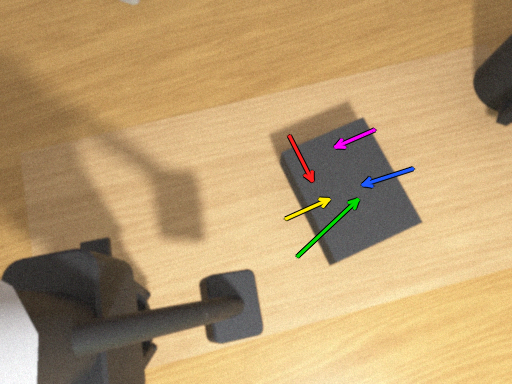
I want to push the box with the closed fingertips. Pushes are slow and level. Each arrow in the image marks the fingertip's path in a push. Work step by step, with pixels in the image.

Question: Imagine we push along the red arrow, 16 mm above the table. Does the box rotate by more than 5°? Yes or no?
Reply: Center of mass: [346, 191]
Path: [289, 136] to [312, 180]
Looking along the push, its line passes 27 mm right of the center of mass.
Pushing on the right turns it counterclockwise.
Answer: Yes
